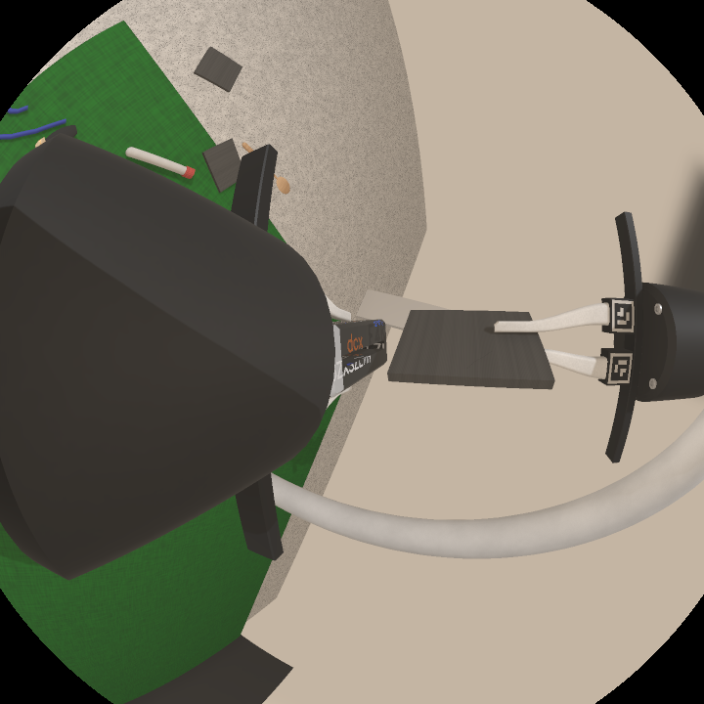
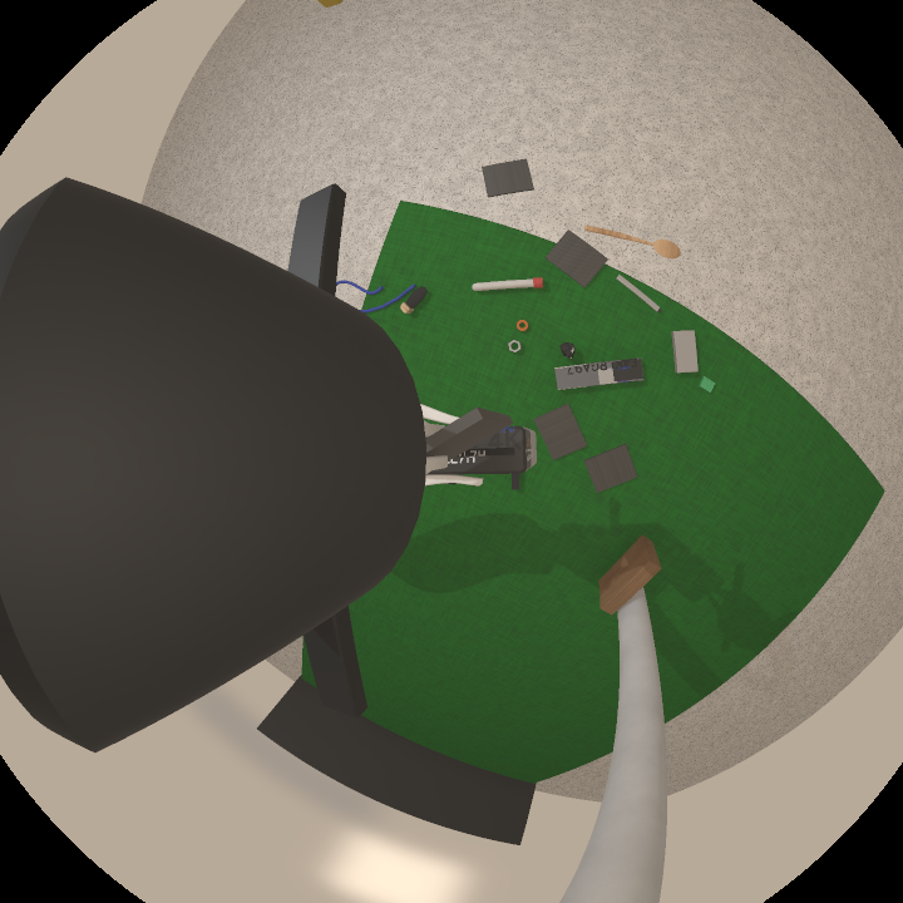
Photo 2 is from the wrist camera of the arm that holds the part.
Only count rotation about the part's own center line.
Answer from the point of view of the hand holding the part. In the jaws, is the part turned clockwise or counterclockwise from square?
Counterclockwise

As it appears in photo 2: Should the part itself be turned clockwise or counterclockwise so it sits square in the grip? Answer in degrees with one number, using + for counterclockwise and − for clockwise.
-27
